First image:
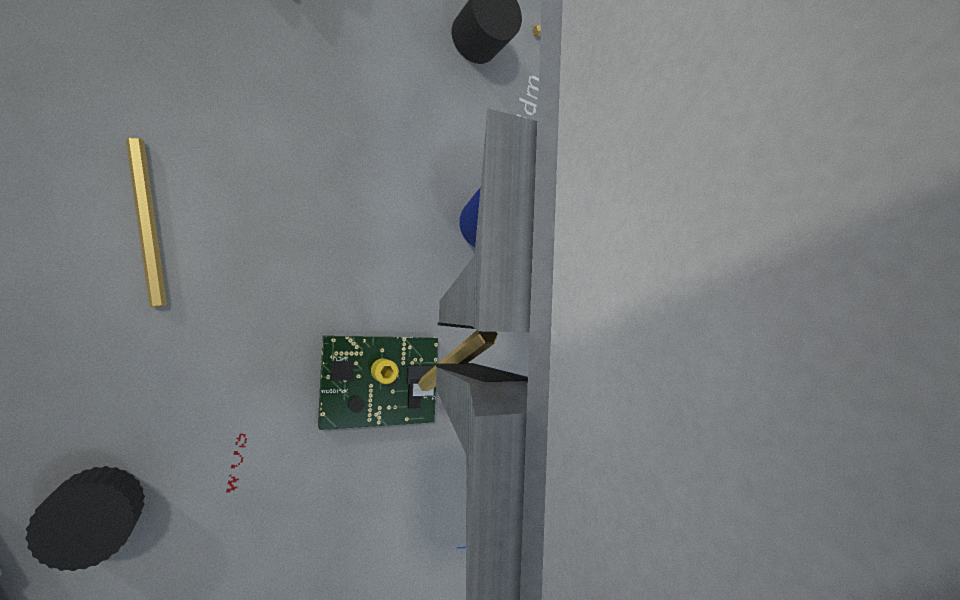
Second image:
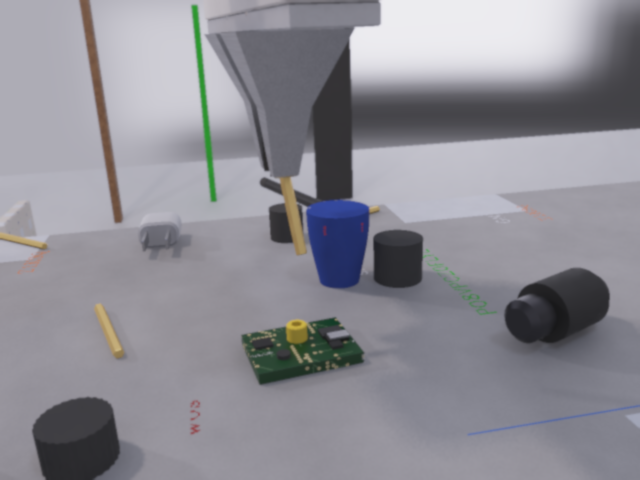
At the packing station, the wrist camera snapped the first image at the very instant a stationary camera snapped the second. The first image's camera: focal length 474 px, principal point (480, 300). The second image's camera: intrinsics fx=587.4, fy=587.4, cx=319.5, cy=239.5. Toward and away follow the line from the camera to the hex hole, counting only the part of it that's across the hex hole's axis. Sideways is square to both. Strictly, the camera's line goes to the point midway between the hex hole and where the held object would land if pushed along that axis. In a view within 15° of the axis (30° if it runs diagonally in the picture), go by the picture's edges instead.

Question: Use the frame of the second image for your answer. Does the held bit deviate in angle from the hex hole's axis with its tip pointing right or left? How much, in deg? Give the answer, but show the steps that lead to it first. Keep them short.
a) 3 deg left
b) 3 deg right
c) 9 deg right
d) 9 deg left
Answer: Tip at (301, 254)
20 mm back along its center line: (290, 201)
If it were straight, that would be at (299, 202)
The difference has a component of 9.0 px left
At about 2.75 px/mm, that's 9.0 / 2.75 = 3.3 mm
Its rear end leans asin(3.3 / 20) = 9° that way, so its tip points right
Final answer: c
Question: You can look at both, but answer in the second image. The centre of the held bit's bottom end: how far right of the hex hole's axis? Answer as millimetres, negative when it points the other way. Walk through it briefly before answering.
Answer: Tip at (301, 254), hex hole at (296, 323)
Gap along the axis ≈ 28.0 mm
Pushed straight in, it lands at (305, 322)
Its miss has a component of 8.8 px right
Scale that way ≈ 2.59 px/mm
Offset = 8.8 / 2.59 = 3.4 mm
Final answer: +3.4
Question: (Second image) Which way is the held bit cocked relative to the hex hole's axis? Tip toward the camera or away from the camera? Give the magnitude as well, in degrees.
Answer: Toward, 18 deg
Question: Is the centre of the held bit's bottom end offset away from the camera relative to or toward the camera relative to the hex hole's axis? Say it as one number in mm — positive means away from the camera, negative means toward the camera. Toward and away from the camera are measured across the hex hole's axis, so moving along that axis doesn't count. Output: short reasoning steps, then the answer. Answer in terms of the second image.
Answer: The second image: tip at (301, 254), hex hole at (296, 323)
The first image: tip at (425, 384), hex hole at (387, 372)
Let g be the gap along the axis, d the offset away from the second image's camera, and s the offset to the right in the second image
s ≈ 3.4 mm
In the second image it looks 25.3 mm out along the axis: 0.89 g + 0.46 d = 25.3
In the first image it looks -1.5 mm across the axis (down is positive): -0.99 d - 0.17 s = -1.5
Solving: g = 27.9 mm, d = 0.9 mm
Final answer: +0.9
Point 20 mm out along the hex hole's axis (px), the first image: (404, 380)
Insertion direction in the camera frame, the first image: [-0.44, 0.01, 0.90]
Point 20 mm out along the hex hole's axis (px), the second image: (293, 276)
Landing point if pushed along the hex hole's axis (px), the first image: (397, 372)
